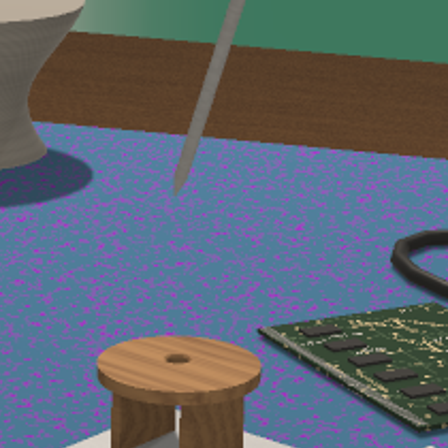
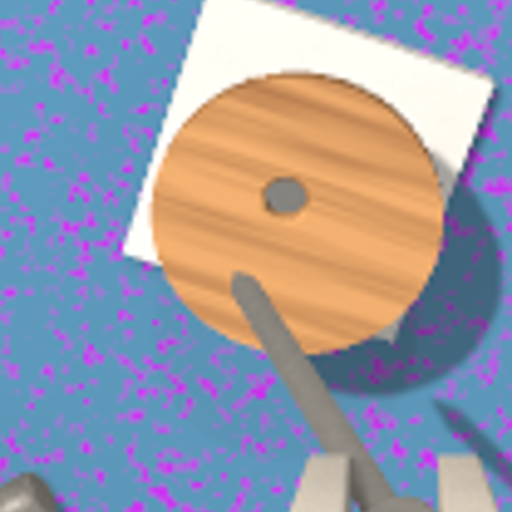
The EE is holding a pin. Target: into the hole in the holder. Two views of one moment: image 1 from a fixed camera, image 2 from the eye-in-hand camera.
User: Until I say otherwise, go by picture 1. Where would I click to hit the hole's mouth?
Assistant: (177, 358)

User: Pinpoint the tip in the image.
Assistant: (174, 196)

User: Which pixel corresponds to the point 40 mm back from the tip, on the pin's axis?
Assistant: (222, 49)

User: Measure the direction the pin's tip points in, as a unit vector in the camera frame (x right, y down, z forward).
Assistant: [-0.32, 0.86, 0.38]

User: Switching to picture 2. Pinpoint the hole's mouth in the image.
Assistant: (285, 201)

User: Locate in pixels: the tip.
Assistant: (235, 273)

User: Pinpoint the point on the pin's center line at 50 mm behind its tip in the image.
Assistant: (341, 443)

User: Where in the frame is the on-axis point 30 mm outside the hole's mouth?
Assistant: (272, 275)

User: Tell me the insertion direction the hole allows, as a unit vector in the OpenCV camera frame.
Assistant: [0.00, -0.45, 0.89]

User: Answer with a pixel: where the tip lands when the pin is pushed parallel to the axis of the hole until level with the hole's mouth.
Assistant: (259, 169)

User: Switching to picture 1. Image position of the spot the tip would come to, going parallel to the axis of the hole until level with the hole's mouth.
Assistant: (170, 351)

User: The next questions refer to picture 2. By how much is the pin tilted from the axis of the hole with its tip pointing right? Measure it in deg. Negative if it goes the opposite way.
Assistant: -16

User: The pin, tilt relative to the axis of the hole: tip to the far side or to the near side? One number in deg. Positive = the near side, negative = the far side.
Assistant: -4

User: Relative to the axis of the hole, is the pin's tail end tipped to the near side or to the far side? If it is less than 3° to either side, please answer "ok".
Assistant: Near side

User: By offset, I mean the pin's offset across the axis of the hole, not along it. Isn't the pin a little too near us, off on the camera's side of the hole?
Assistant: Yes

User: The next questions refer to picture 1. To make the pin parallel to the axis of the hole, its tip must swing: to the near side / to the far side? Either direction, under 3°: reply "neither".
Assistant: Near side

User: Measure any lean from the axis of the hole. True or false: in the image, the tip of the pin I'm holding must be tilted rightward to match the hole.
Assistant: True
